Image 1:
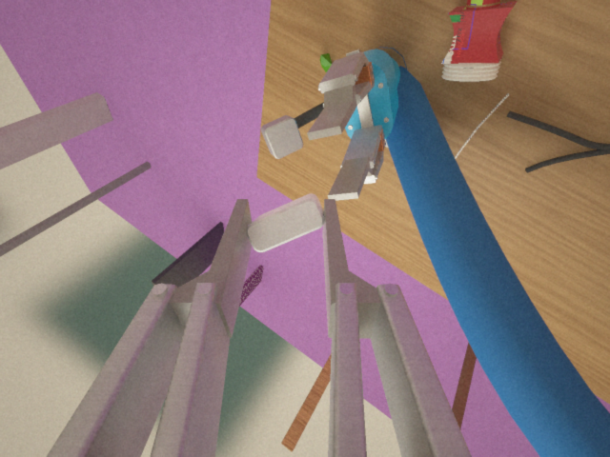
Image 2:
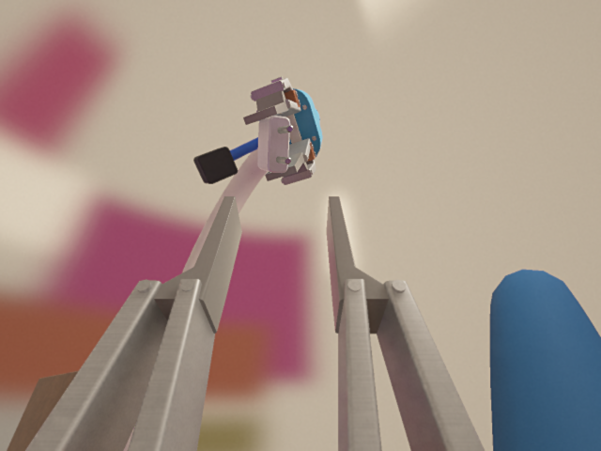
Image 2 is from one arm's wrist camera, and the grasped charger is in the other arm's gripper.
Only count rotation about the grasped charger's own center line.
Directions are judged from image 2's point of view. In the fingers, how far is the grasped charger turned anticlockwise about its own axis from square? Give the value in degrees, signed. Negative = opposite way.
-24
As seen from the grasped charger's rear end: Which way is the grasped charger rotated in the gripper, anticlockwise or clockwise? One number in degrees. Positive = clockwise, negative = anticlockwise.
-24
